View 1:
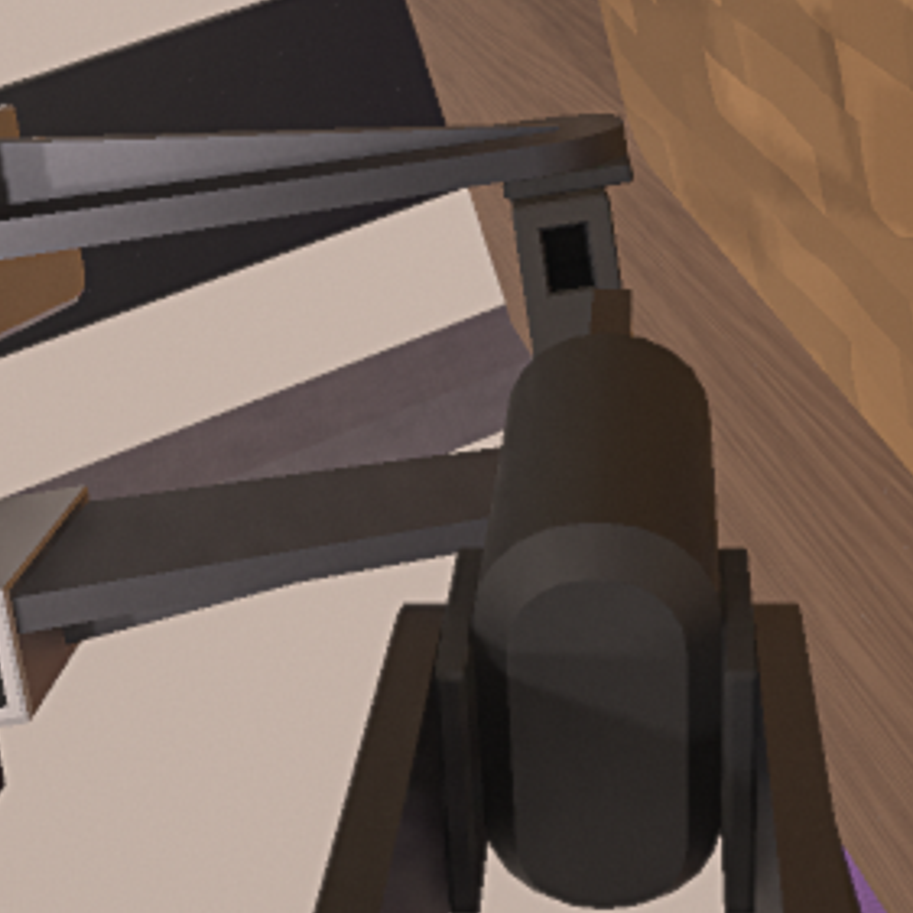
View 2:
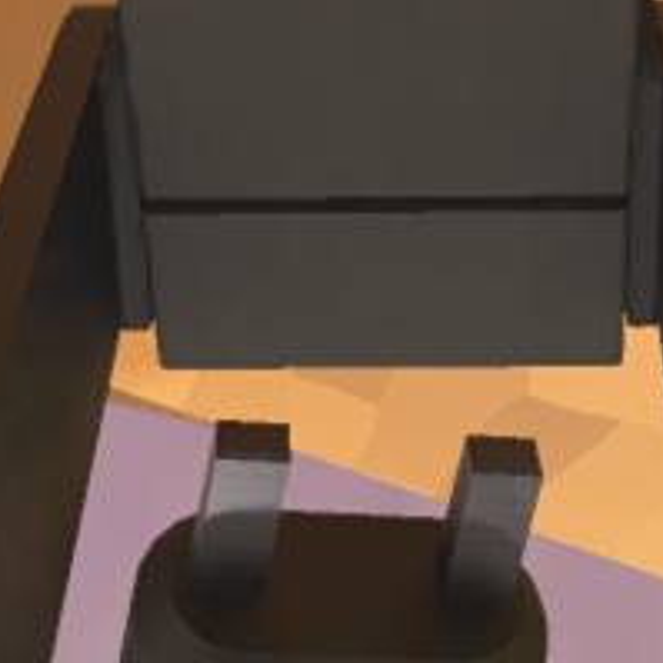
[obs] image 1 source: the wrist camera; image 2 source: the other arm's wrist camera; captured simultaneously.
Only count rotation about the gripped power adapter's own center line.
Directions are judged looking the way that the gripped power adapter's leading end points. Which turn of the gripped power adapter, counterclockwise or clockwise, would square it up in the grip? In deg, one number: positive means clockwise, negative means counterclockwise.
0
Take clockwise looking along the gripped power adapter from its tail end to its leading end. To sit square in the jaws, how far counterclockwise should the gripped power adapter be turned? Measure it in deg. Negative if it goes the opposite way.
0
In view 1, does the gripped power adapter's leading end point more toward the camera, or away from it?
Away
